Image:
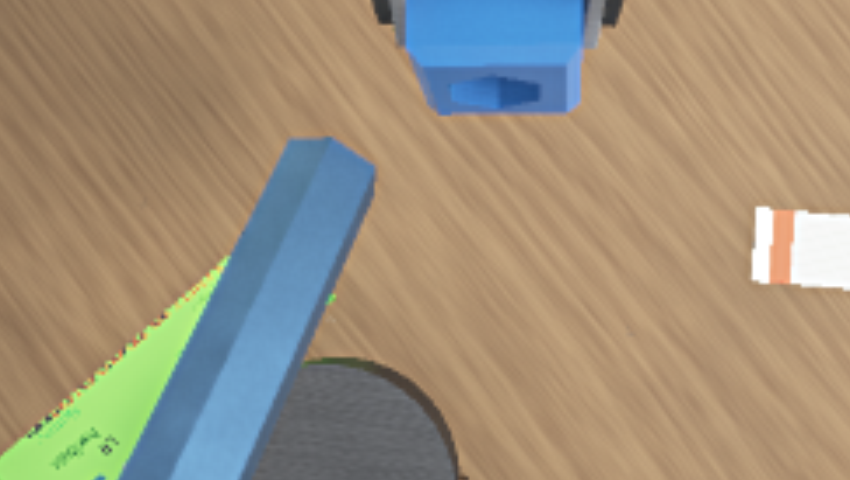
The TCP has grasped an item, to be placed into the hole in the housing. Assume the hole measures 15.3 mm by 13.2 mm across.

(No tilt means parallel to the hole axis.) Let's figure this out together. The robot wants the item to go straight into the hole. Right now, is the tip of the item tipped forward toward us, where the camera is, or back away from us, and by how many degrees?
Back away from us, 21 degrees.
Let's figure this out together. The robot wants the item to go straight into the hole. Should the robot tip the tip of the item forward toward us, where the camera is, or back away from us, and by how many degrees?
Forward toward us, 21 degrees.
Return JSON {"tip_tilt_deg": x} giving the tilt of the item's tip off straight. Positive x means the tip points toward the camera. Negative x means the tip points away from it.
{"tip_tilt_deg": -21}
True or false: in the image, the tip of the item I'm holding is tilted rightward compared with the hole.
True
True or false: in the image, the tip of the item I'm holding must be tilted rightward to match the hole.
False
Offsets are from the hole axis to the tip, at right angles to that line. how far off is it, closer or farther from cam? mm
closer, 3.0 mm
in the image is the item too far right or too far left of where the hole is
too far left
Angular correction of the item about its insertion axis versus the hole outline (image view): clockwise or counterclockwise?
counterclockwise
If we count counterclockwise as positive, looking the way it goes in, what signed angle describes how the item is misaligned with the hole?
-8°
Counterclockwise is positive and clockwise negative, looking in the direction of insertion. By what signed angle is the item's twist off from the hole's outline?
-8°
